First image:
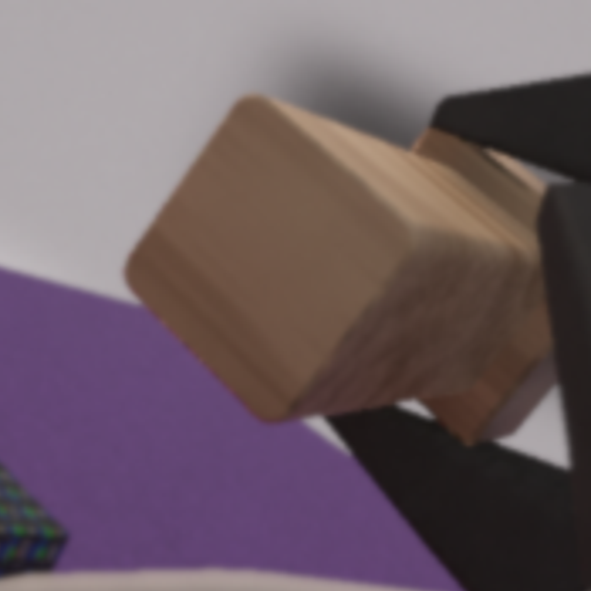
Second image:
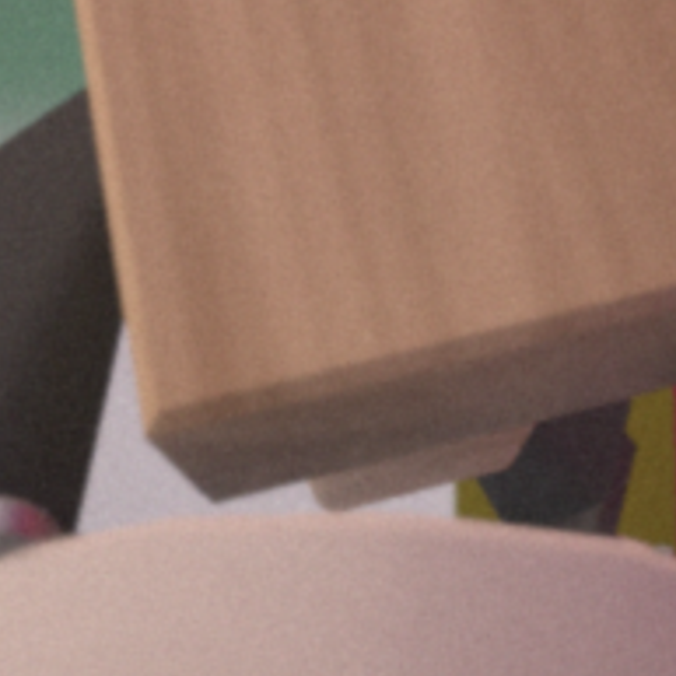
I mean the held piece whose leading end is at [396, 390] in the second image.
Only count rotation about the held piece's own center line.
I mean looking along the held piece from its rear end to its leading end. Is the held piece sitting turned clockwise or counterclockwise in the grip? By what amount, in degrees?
17° counterclockwise
